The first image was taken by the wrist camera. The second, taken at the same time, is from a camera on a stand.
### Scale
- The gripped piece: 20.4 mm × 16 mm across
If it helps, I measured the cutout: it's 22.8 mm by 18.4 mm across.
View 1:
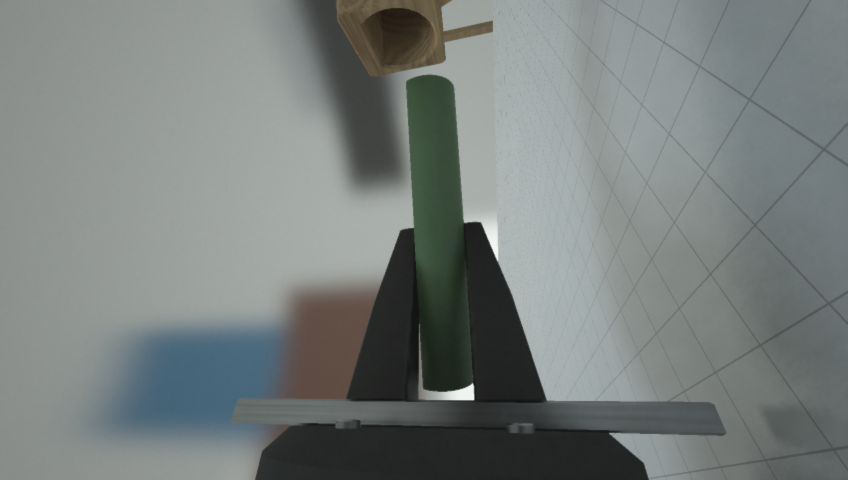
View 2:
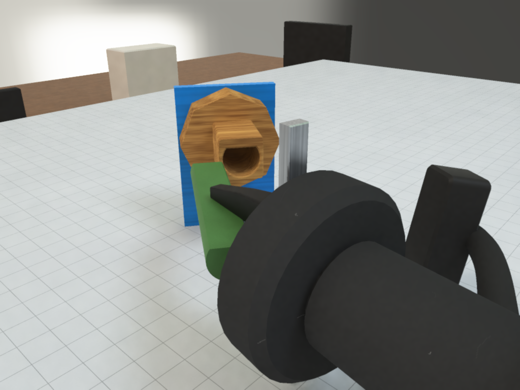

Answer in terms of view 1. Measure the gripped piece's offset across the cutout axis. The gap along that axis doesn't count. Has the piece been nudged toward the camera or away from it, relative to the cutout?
Away from it
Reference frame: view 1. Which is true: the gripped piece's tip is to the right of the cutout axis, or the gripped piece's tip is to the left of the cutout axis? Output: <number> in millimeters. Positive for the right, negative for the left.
+8.5
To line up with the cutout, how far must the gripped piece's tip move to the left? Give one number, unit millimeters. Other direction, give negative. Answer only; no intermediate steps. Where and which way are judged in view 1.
+8.5
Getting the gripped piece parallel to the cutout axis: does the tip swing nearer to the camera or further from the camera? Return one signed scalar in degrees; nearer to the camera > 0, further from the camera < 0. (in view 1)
0
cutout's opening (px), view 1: (397, 42)
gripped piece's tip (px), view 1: (426, 92)
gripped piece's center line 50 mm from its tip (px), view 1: (435, 226)
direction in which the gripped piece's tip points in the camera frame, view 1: [-0.06, -0.99, 0.09]
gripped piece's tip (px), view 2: (207, 171)
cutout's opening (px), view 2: (241, 159)
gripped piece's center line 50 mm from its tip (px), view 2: (217, 206)
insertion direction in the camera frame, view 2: [-0.19, -0.41, 0.89]
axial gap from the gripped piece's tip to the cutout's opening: 4.4 mm
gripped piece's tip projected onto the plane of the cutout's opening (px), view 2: (207, 169)
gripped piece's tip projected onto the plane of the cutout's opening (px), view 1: (425, 81)
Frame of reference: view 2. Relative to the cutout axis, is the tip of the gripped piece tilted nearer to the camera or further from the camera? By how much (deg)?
further, 1 degree
